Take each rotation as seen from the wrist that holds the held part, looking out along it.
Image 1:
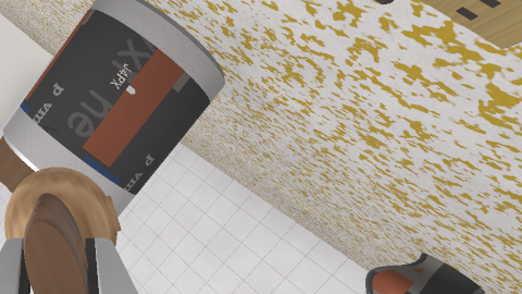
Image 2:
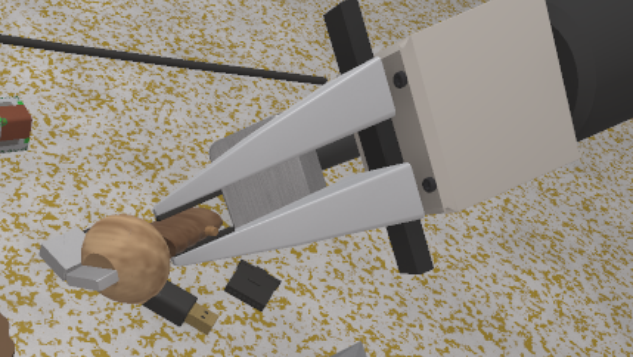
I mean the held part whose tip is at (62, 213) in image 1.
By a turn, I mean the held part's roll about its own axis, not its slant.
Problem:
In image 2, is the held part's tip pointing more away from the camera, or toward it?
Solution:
Toward
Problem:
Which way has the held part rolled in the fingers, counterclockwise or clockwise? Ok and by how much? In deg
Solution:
Counterclockwise, 18°
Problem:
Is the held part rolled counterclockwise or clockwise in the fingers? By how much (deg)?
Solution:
Counterclockwise, 18°
